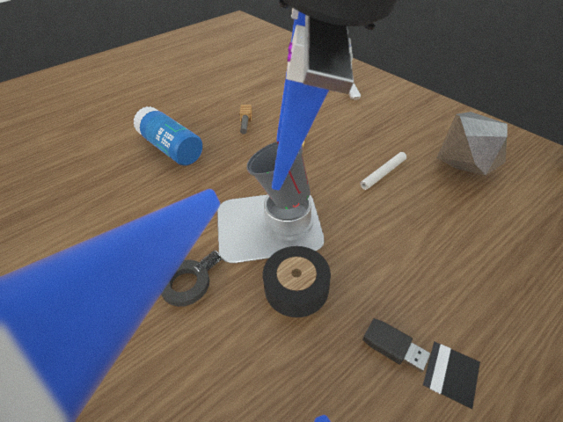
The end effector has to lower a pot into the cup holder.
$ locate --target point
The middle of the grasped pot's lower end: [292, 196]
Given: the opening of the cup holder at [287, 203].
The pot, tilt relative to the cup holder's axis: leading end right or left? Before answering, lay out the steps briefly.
Leading end at [292, 196]
30 mm back along its center line: [278, 165]
If it were straight, that would be at [292, 166]
The difference has a component of 14.2 px left
At about 1.4 px/mm, that's 14.2 / 1.4 = 10.1 mm
Its rear end leans asin(10.1 / 30) = 20° that way, so its leading end points right
Answer: Right

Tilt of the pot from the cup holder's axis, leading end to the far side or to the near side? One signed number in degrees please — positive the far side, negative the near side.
-10
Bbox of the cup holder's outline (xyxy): [266, 188, 308, 218]
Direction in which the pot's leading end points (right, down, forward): [0.37, 0.74, 0.56]
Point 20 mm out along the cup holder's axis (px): [287, 184]
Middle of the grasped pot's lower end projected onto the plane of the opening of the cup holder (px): [293, 204]
